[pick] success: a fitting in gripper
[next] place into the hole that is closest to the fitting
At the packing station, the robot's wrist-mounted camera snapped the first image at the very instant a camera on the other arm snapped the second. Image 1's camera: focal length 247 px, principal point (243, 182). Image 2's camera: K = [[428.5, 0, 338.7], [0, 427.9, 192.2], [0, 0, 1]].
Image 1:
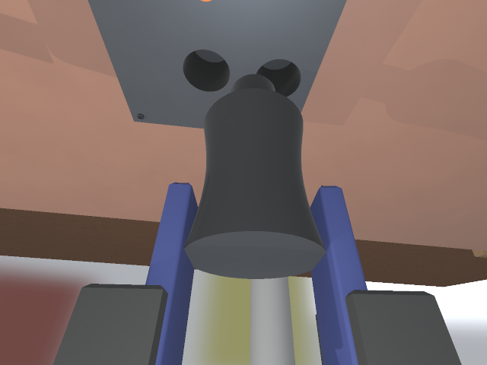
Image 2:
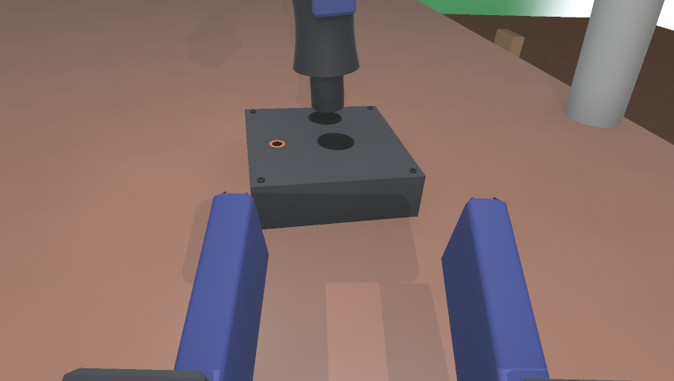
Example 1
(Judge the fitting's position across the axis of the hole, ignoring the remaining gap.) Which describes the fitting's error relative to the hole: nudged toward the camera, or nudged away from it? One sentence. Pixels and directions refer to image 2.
It's nudged toward the camera.
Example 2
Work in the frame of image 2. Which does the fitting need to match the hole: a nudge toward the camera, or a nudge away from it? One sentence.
It needs a nudge away from the camera.
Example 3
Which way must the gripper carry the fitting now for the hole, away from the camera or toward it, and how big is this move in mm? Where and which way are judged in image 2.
Away from the camera, 12 mm.
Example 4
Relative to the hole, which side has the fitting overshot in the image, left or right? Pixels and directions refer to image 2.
Right
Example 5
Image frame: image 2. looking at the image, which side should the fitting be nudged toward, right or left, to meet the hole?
left
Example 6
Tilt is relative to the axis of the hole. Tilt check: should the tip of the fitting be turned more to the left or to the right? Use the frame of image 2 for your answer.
left
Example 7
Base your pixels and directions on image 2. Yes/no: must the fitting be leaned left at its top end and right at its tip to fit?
no
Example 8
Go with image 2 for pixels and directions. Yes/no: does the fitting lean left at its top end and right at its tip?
yes
